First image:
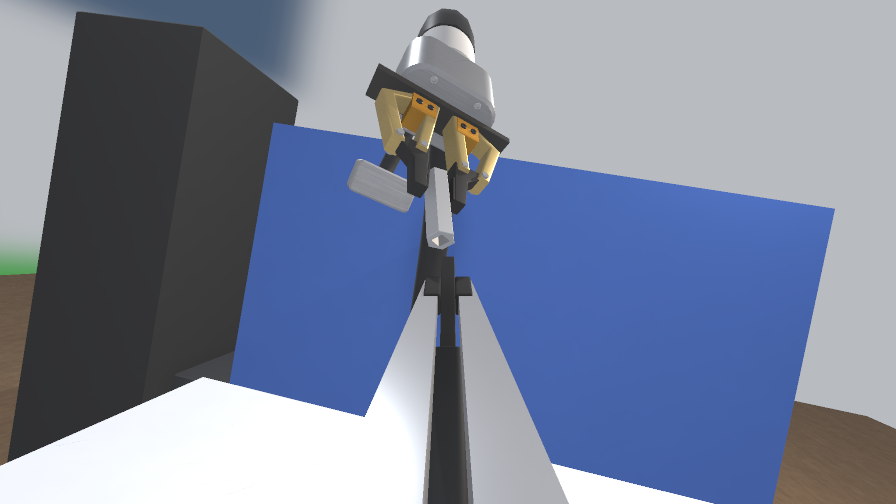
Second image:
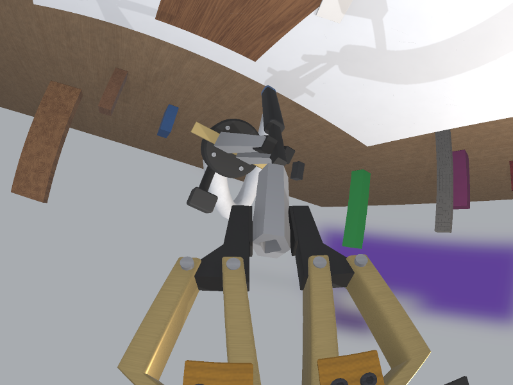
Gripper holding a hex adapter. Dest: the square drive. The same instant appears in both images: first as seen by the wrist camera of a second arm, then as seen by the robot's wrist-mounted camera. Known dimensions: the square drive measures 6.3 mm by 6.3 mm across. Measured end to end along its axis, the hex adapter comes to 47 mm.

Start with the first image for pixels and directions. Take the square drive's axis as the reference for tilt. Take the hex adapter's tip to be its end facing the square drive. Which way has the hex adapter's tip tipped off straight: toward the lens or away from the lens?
Away from the lens, by 2°.
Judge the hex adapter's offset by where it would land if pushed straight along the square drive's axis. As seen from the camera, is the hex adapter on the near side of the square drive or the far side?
near
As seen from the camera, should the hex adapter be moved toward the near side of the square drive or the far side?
far
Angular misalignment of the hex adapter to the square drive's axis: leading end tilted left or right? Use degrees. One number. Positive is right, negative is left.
4
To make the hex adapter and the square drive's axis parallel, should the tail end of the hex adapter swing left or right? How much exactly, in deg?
4 degrees right
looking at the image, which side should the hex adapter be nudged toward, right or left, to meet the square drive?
right
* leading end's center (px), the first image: [440, 240]
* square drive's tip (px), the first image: [447, 260]
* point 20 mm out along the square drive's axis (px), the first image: [447, 230]
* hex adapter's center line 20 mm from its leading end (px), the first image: [438, 211]
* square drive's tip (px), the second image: [279, 163]
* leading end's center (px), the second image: [273, 174]
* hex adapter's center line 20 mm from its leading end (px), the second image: [272, 199]
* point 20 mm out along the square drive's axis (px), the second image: [282, 185]
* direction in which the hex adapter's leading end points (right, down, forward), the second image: [0.08, -0.62, 0.78]
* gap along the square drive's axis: 11.3 mm
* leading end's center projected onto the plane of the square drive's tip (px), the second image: [272, 162]
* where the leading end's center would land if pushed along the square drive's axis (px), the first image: [440, 258]
